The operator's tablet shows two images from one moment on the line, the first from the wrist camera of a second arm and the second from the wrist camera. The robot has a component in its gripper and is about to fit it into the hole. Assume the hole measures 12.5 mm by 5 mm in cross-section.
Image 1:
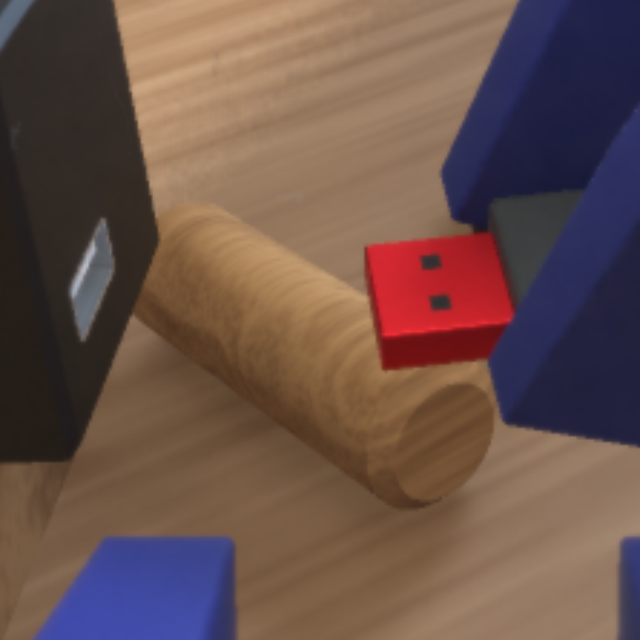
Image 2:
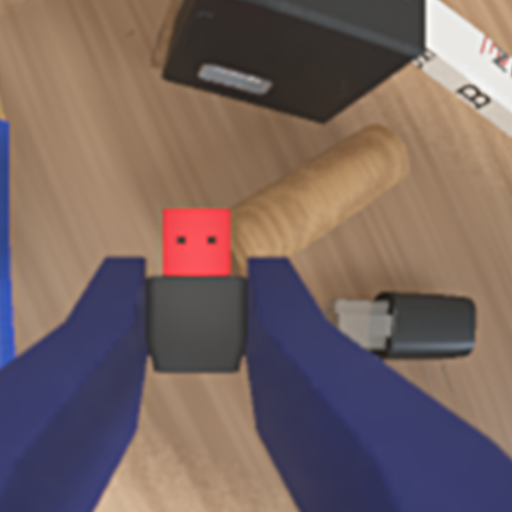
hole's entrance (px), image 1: (92, 278)
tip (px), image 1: (372, 307)
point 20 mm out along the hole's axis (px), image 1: (310, 266)
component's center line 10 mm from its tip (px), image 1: (482, 295)
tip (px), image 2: (196, 209)
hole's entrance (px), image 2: (234, 79)
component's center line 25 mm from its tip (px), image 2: (196, 346)
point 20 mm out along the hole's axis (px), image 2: (216, 179)
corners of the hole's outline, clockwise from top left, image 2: (206, 65), (270, 83), (261, 92), (200, 75)
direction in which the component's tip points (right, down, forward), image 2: [0.00, -0.97, 0.22]
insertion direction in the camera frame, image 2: [0.19, -0.93, 0.32]
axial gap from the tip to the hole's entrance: 25 mm
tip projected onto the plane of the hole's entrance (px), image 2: (220, 83)
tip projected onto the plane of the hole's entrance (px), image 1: (95, 321)
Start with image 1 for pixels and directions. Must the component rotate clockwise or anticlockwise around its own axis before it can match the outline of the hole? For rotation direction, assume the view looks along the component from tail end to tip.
clockwise
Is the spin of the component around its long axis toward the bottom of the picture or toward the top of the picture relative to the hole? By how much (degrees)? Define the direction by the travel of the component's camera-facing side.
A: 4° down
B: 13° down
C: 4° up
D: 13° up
B
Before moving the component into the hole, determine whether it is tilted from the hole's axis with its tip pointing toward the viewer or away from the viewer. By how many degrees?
toward, 12°
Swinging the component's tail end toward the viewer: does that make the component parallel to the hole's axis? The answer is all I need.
yes
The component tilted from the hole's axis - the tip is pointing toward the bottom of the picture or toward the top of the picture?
down
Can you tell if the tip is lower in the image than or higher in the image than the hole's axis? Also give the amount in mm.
lower, 4 mm
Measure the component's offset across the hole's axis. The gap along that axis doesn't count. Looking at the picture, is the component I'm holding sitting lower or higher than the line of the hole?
lower
